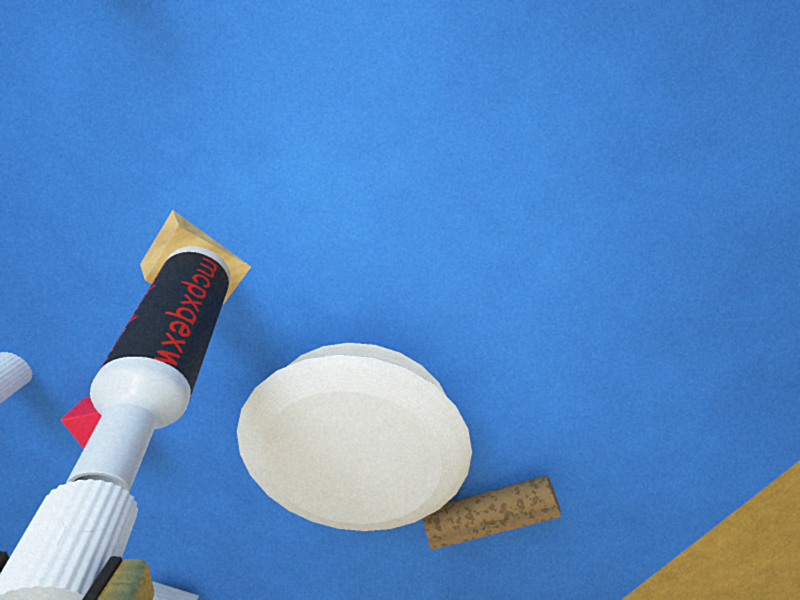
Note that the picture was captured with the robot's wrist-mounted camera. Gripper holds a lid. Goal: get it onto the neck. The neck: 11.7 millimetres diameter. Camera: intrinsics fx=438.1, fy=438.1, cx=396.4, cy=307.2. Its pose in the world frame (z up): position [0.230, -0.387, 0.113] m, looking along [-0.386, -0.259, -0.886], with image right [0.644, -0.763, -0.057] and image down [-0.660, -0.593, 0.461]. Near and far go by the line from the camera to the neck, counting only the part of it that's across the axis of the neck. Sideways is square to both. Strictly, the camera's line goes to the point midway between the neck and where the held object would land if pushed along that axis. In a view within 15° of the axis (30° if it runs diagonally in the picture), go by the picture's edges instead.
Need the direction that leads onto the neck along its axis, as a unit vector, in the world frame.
[0.00, 0.23, -0.97]
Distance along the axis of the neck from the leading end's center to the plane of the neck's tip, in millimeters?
4.0 mm
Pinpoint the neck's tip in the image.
(98, 488)
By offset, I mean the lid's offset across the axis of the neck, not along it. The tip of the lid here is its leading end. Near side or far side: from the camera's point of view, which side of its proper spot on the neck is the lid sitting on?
Far side
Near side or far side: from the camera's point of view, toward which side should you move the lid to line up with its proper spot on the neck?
Near side
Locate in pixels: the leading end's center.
(91, 509)
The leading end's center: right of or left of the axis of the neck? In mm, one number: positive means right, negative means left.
0.6
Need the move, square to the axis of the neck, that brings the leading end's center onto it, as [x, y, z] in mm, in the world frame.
[0.8, 0.7, 0.2]
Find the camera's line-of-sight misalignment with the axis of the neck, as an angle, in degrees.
60°
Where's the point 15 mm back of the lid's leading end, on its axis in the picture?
(57, 583)
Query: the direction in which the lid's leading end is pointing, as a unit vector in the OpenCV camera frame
[-0.20, -0.45, 0.87]
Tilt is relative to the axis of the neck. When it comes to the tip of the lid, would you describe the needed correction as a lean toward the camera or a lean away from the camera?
Toward
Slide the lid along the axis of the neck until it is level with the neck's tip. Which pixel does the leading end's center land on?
(100, 491)
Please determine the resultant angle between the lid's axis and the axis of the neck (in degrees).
10°
